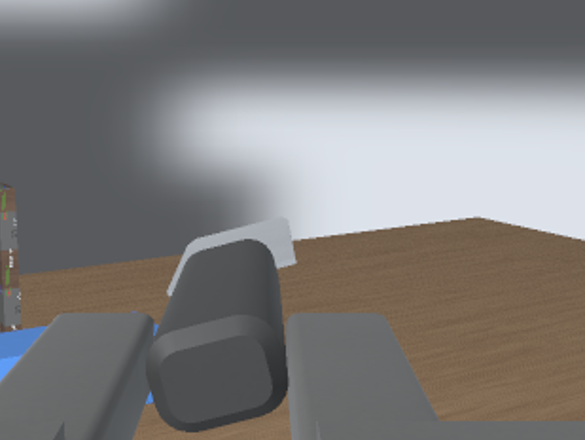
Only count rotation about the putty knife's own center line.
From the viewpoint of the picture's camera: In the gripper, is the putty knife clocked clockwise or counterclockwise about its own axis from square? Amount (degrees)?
Counterclockwise, 15°
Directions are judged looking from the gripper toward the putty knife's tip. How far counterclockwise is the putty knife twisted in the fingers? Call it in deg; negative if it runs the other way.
+15
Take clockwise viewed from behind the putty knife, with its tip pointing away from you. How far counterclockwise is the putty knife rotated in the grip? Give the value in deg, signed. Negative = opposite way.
+15
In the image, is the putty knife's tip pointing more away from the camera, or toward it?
Away
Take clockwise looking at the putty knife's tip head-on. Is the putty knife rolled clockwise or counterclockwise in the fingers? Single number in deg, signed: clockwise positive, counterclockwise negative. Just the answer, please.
+15
